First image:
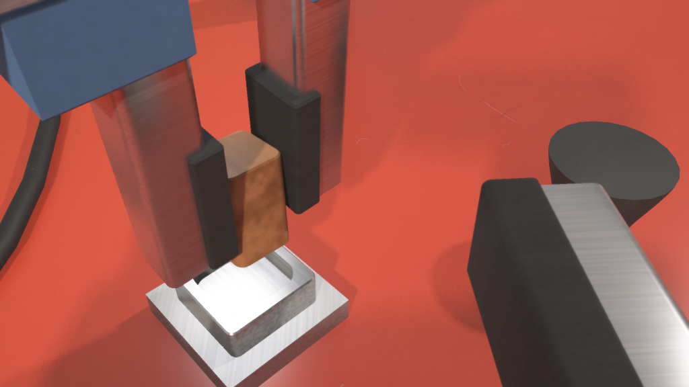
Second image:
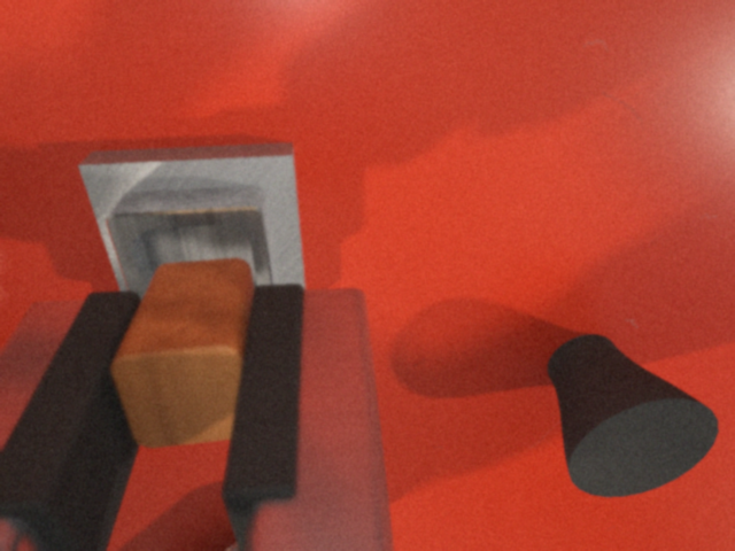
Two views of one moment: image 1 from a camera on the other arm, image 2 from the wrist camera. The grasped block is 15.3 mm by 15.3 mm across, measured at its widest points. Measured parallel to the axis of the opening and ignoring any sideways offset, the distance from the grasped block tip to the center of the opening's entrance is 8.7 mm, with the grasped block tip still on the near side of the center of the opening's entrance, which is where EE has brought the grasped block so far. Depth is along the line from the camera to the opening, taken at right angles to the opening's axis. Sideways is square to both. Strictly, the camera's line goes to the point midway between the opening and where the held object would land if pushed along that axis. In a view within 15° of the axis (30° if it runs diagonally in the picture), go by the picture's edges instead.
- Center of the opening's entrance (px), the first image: (243, 273)
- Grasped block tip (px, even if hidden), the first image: (248, 240)
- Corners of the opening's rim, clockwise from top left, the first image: (184, 271), (251, 231), (301, 274), (233, 321)
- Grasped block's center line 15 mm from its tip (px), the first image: (241, 190)
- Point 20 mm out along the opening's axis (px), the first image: (233, 215)
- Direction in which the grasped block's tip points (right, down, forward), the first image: [0.02, 0.80, 0.60]
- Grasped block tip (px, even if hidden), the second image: (209, 300)
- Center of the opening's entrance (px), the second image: (198, 277)
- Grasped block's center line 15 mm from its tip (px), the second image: (196, 353)
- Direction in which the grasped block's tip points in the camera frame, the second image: [-0.14, -0.48, 0.87]
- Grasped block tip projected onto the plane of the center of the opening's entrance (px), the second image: (216, 272)
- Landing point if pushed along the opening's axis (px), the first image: (252, 264)
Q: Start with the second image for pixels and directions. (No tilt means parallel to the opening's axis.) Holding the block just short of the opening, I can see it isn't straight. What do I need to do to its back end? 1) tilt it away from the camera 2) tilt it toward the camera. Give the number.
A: 1
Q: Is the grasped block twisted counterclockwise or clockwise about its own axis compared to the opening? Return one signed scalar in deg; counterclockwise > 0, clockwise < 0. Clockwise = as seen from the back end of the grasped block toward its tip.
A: 0
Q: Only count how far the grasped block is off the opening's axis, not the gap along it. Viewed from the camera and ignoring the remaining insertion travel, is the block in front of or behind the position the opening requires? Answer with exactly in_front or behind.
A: in_front
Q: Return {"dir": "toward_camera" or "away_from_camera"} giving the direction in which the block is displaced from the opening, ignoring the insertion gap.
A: {"dir": "toward_camera"}
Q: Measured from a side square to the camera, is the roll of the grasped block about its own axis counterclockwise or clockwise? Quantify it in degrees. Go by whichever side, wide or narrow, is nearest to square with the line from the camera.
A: Counterclockwise, 20°
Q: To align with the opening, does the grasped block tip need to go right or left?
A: Left
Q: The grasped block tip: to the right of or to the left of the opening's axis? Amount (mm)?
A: Right, 2.8 mm
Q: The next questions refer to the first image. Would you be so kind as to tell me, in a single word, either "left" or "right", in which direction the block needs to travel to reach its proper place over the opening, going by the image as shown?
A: left
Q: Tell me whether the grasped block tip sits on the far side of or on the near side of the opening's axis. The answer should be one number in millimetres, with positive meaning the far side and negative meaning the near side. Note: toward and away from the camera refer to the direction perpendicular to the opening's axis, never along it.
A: +2.4
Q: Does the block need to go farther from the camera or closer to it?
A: Closer to the camera, by 2.4 mm.
